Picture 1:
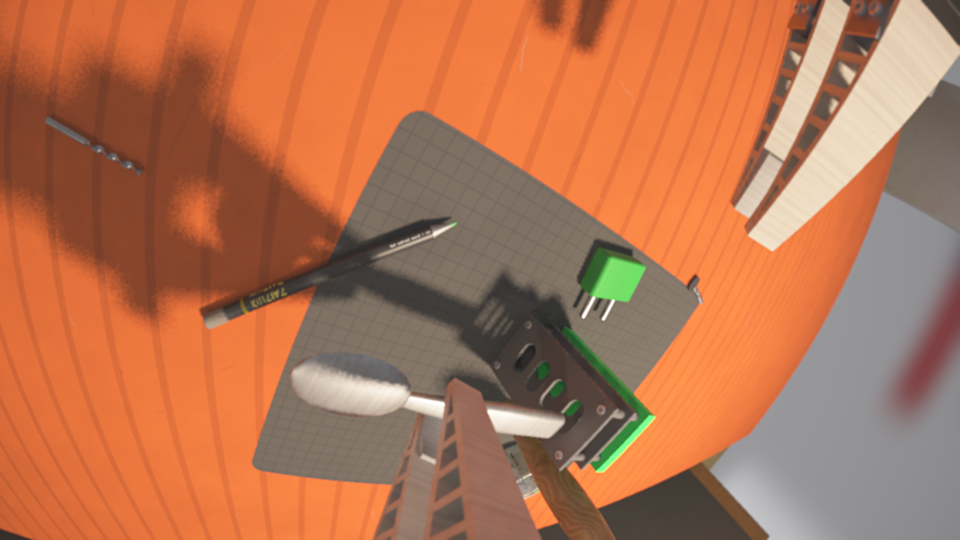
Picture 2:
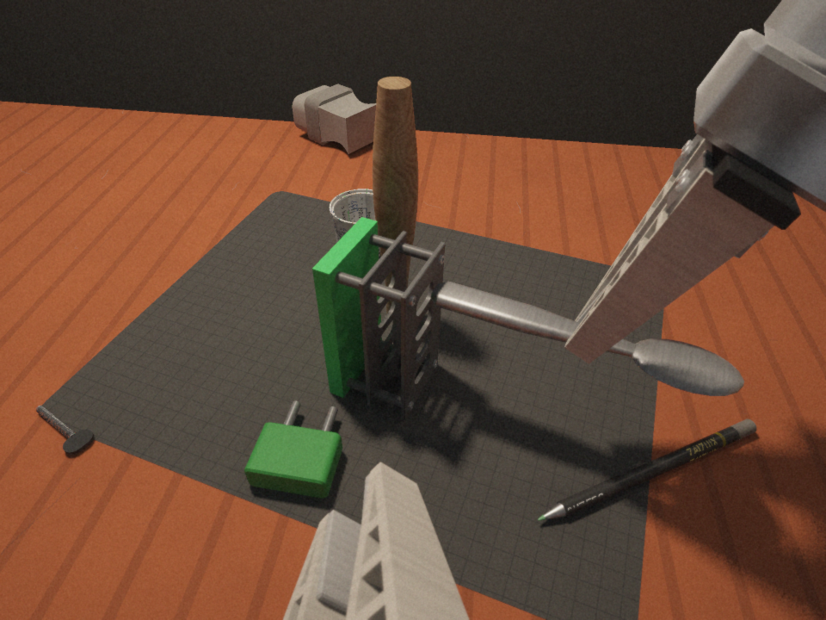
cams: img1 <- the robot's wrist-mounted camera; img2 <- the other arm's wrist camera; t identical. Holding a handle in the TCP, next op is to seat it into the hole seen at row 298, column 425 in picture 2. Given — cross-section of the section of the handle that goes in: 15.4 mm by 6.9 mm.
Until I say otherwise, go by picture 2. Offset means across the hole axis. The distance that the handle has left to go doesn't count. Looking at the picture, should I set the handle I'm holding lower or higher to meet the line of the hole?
lower
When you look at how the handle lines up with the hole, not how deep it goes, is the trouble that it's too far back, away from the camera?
Yes
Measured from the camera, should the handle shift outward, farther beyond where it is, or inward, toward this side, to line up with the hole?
Inward
